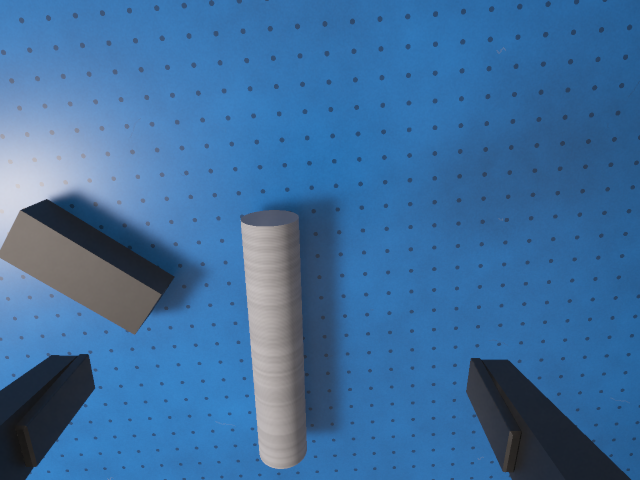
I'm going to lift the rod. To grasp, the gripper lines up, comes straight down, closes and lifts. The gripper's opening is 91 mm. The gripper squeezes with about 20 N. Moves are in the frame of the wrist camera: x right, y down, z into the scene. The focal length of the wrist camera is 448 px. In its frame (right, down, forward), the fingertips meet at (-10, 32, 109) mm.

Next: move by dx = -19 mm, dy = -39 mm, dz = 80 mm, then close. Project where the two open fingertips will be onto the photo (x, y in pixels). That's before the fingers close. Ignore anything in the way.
(143, 224) and (359, 225)

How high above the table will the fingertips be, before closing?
3 mm

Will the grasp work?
Yes
